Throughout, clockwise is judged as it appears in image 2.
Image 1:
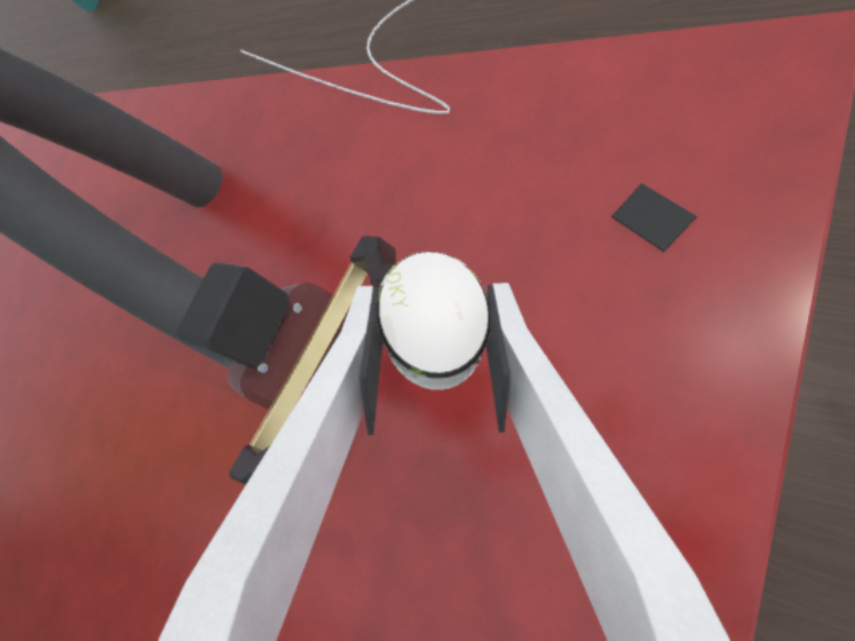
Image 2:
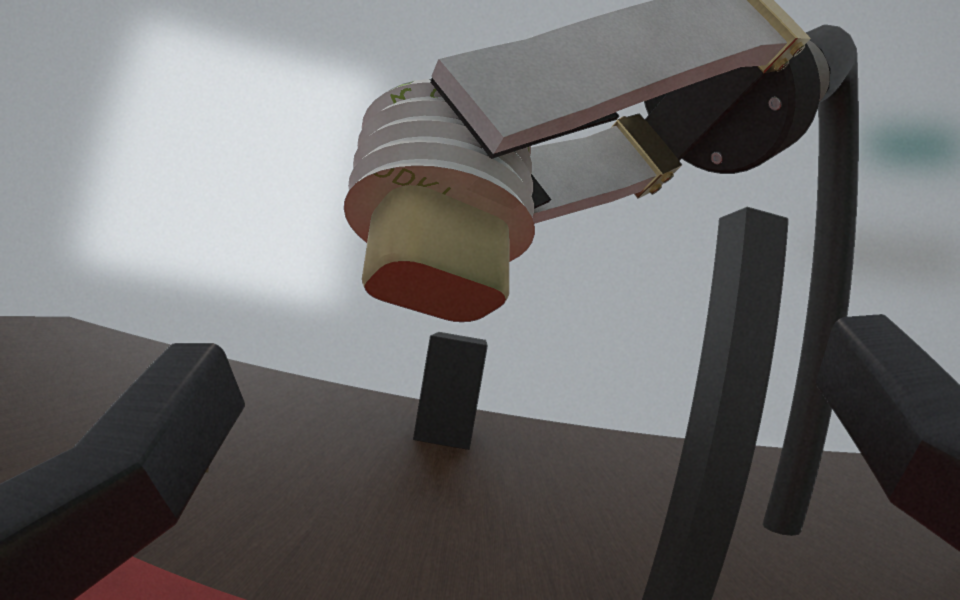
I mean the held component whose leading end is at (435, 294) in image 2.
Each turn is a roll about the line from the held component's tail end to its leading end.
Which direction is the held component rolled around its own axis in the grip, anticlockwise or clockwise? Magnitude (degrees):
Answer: 13° clockwise
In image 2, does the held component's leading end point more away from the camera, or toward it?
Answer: Toward
